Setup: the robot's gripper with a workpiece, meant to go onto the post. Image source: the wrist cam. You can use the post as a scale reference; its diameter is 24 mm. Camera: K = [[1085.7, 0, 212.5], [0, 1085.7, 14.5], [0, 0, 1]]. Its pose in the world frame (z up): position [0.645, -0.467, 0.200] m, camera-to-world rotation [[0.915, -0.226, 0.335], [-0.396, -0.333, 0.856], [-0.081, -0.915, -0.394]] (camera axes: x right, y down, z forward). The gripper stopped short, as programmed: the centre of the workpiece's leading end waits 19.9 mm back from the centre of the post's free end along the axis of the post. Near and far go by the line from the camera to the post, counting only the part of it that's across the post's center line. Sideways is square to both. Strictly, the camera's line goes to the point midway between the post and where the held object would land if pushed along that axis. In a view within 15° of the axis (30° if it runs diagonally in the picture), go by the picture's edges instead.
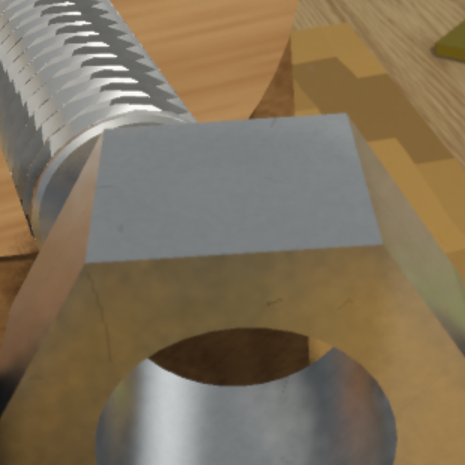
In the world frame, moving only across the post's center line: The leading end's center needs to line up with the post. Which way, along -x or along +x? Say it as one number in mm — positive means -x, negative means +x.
+5.1
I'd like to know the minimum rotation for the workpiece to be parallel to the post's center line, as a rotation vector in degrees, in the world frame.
[-1, 0, 18]
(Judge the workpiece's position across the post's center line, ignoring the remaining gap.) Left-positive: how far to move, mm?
5.2 mm
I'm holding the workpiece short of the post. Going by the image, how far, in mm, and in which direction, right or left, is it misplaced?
5.2 mm, right
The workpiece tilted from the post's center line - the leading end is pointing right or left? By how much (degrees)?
right, 17°
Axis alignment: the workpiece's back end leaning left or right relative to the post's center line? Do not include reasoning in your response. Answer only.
left
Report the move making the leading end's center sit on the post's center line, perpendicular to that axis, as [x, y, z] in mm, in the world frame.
[-5.1, 0.4, -0.9]
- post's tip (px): (133, 208)
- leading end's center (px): (236, 289)
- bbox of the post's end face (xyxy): [38, 123, 223, 290]
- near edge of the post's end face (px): (92, 137)
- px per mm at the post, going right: 8.9
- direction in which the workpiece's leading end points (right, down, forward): [-0.02, -0.40, 0.92]
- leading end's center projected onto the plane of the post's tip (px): (175, 190)
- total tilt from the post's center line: 18°
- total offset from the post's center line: 5.2 mm
